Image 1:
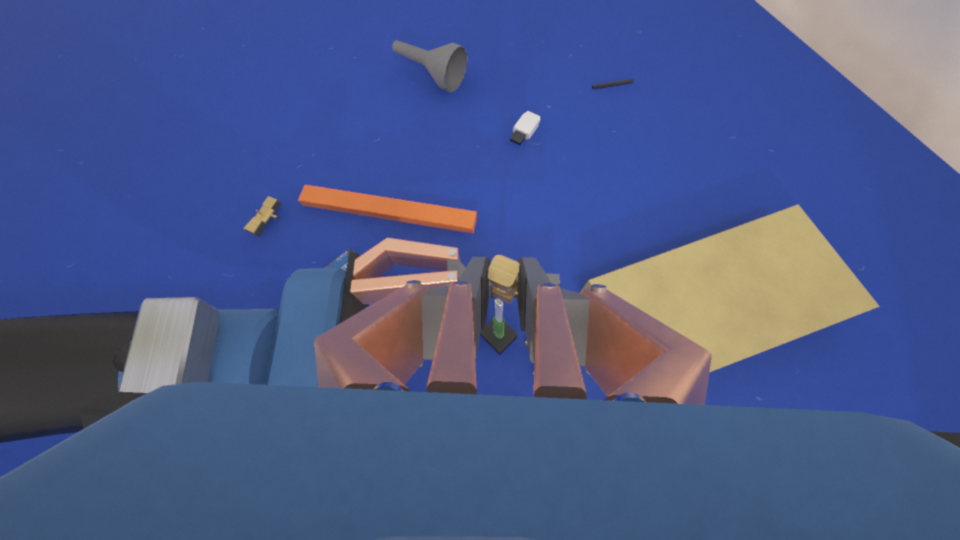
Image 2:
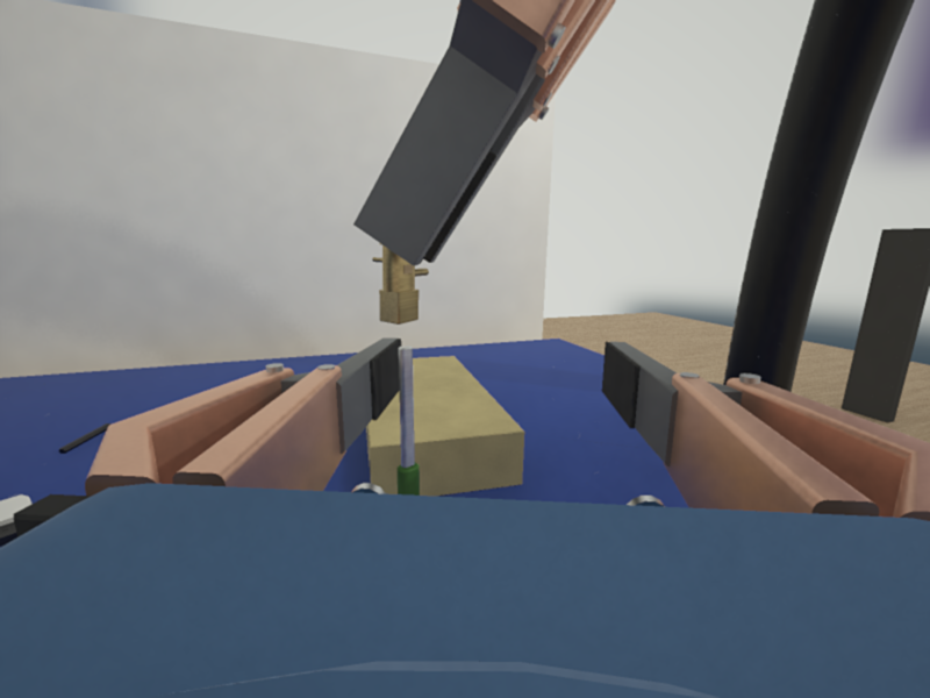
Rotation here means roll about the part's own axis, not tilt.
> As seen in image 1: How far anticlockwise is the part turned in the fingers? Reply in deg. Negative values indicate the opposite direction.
-24
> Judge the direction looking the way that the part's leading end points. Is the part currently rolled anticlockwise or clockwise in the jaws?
Clockwise
